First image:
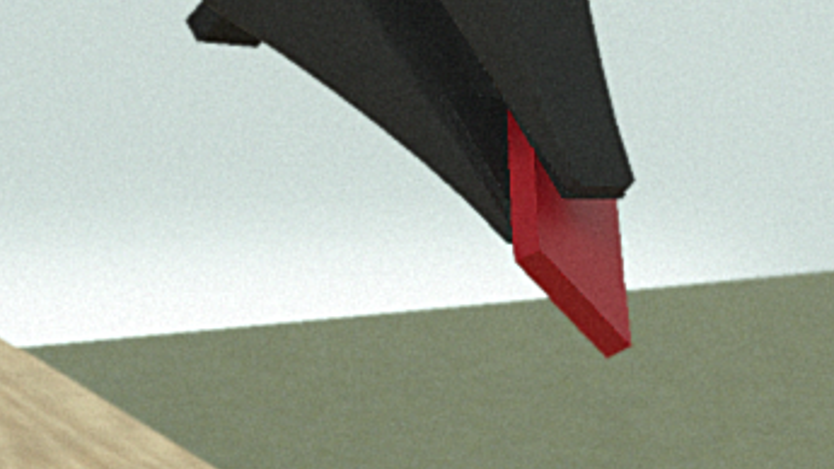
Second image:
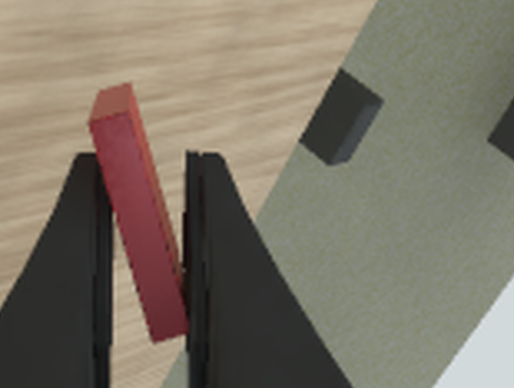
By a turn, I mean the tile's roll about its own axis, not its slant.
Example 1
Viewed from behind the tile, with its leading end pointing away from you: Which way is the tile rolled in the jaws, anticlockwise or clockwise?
anticlockwise
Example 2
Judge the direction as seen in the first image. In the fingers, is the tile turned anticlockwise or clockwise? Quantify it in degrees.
clockwise, 16 deg
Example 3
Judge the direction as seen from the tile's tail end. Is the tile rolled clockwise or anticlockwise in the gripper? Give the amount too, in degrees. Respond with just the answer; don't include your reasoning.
anticlockwise, 16 deg
